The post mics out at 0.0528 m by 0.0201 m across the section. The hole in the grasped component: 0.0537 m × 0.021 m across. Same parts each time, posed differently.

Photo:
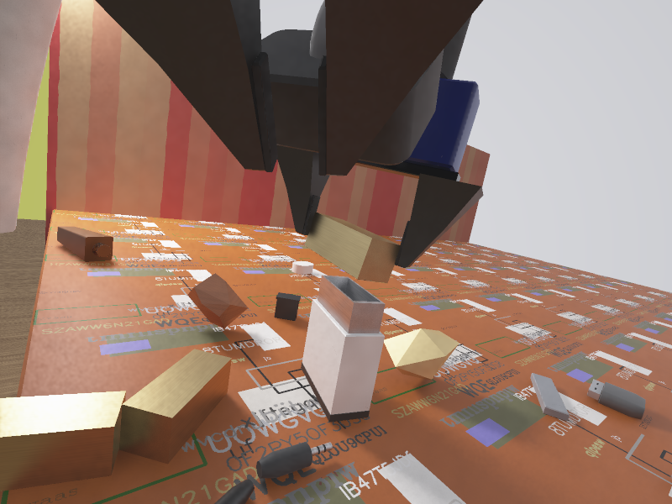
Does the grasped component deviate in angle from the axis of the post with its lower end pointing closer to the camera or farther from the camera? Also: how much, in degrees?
Closer, 1°

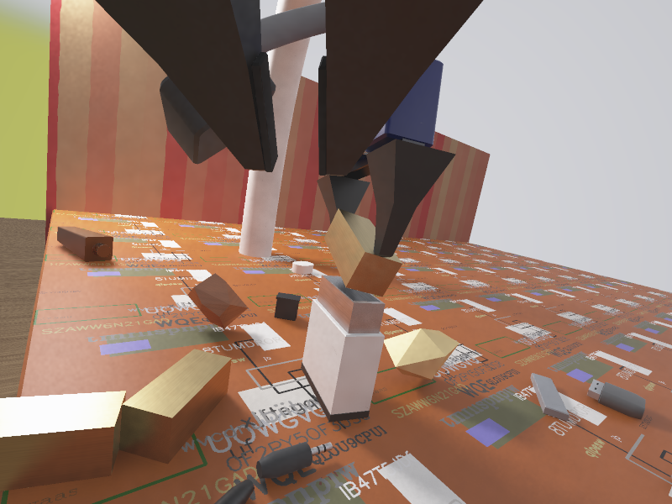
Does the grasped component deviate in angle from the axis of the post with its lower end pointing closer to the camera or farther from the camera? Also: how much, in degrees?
Farther, 12°

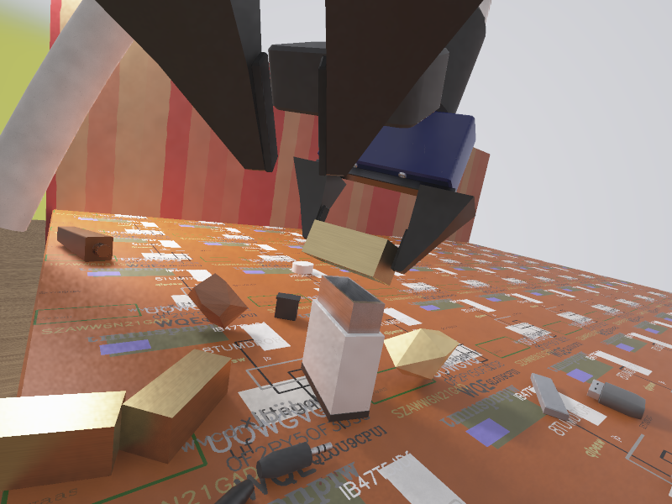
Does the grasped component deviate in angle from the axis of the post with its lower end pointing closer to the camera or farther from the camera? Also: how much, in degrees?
Closer, 16°
